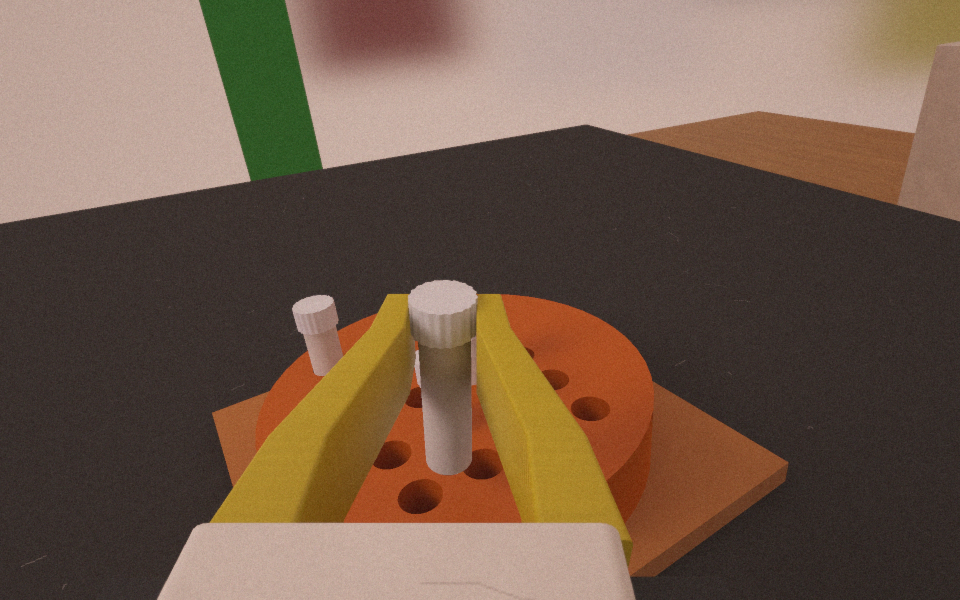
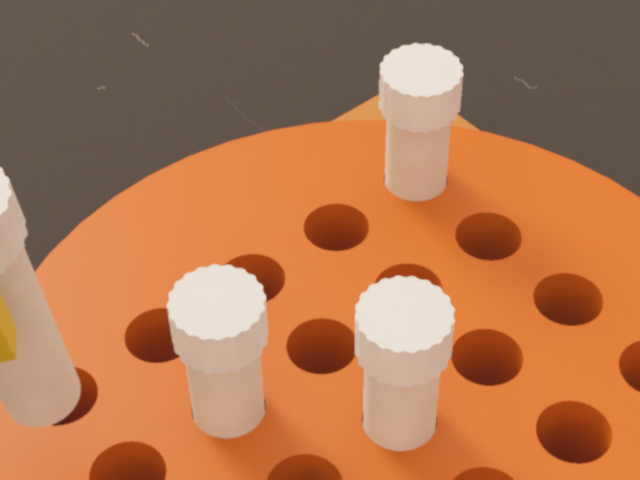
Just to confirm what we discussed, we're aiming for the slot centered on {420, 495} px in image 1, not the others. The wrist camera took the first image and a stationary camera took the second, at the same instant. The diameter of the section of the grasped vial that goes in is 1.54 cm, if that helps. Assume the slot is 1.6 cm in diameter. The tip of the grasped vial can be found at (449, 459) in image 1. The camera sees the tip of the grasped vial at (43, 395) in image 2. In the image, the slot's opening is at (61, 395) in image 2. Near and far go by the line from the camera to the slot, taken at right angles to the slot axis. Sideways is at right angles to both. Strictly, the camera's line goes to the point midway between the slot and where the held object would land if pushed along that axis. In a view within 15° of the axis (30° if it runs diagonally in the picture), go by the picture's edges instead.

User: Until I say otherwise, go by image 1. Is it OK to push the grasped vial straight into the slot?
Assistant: Not yet. Tilt the grasped vial's tail end 5° to the left and 5° further from the camera, pivoting on its tip. Shift the grasped vial 11.8 mm to the left and 3.3 mm further from the camera. Then push it straight in.
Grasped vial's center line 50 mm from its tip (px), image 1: (444, 335)
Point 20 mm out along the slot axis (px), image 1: (411, 452)
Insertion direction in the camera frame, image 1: [0.10, 0.89, 0.45]
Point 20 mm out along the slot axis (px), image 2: (45, 337)
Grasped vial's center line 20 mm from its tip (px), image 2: (18, 342)
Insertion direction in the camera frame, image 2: [0.02, 0.68, 0.73]
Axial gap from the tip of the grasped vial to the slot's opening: 16.5 mm
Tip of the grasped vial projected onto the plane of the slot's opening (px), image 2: (57, 442)
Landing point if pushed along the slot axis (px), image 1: (455, 495)
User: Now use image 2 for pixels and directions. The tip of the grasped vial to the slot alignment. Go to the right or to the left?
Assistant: Right
